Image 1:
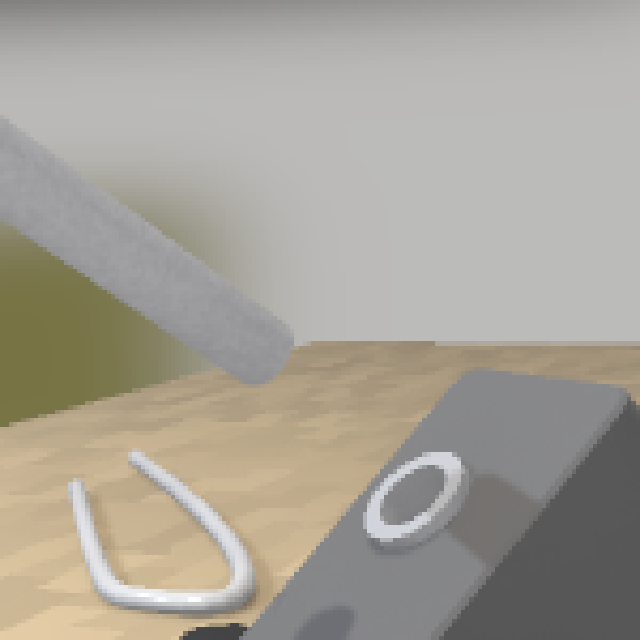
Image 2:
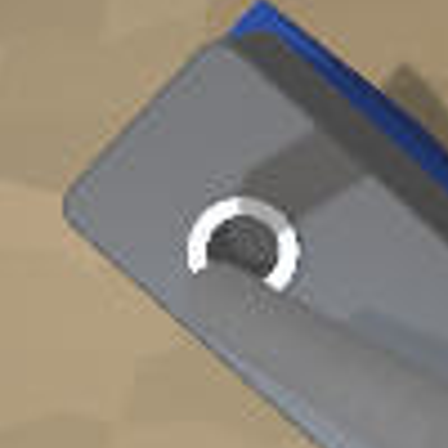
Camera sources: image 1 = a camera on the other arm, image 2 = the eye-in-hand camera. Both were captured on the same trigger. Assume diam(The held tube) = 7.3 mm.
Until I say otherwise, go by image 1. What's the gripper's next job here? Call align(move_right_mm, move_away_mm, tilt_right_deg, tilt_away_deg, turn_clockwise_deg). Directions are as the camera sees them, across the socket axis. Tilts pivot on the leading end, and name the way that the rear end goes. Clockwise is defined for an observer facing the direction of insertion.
align(1.7, -1.1, 10, 17, 0)
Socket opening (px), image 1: [412, 494]
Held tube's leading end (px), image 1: [264, 353]
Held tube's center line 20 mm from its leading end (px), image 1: [129, 258]
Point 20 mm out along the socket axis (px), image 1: [297, 363]
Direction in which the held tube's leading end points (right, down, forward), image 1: [0.69, 0.42, 0.59]
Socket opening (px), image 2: [242, 251]
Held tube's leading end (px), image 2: [218, 297]
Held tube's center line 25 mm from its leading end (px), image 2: [281, 336]
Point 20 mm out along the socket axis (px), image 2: [223, 274]
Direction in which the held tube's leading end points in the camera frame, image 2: [-0.41, -0.06, 0.91]
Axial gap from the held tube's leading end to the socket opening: 22.7 mm
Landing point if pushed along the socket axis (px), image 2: [241, 269]
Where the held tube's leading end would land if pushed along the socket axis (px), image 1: [395, 501]
